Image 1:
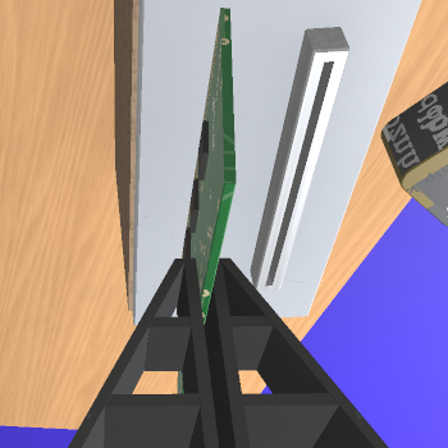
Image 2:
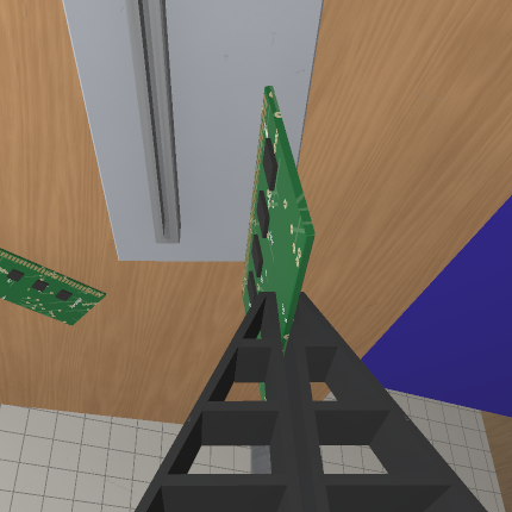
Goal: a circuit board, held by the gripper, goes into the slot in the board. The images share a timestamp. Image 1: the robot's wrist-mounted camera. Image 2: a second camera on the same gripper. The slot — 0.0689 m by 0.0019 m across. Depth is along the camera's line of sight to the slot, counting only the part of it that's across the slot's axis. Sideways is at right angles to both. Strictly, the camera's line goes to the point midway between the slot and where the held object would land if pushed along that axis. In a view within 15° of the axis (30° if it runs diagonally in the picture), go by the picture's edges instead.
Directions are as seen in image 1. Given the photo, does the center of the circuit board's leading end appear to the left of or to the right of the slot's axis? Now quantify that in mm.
17 mm left
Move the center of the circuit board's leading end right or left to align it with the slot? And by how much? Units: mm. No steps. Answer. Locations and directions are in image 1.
17 mm right
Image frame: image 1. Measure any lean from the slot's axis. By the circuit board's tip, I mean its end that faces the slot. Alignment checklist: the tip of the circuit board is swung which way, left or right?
right
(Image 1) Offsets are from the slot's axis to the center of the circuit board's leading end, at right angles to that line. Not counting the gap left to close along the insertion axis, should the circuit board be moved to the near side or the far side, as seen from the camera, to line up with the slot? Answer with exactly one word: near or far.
far
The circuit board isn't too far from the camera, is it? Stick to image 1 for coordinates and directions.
No, it isn't.
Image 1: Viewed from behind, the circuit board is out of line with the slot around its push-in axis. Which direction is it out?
Clockwise
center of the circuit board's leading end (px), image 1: [200, 160]
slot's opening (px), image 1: [293, 192]
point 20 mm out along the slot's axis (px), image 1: [313, 261]
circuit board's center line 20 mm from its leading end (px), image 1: [200, 235]
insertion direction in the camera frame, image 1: [-0.04, -0.81, 0.59]
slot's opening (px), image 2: [157, 140]
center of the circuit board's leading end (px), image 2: [253, 207]
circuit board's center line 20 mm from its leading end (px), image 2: [267, 270]
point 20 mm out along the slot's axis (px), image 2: [151, 203]
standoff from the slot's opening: 6 mm
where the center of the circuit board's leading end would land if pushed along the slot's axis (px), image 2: [253, 192]
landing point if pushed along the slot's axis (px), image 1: [197, 142]
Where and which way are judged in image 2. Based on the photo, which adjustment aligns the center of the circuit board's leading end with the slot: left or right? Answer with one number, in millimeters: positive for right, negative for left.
-24
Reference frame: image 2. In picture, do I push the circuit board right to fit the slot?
No
